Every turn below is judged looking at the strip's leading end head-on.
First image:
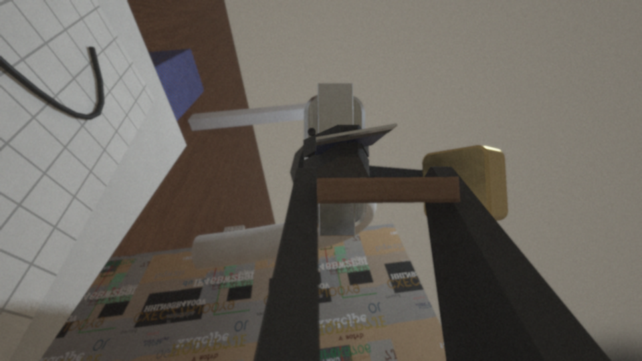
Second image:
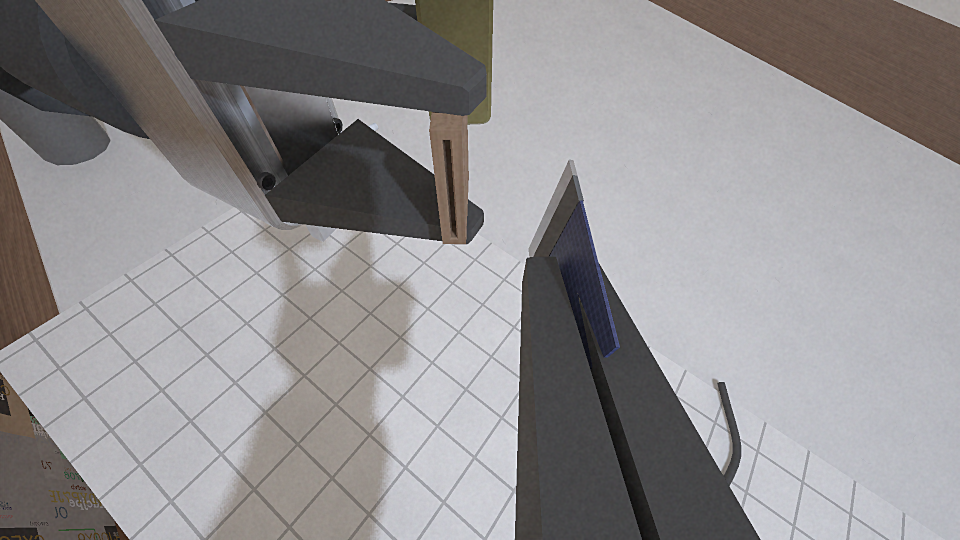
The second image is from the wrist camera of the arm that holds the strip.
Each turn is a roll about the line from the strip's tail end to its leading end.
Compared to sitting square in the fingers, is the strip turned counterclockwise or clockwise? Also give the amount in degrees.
counterclockwise, 10 deg

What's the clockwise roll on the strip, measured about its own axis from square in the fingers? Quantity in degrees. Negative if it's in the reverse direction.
-10
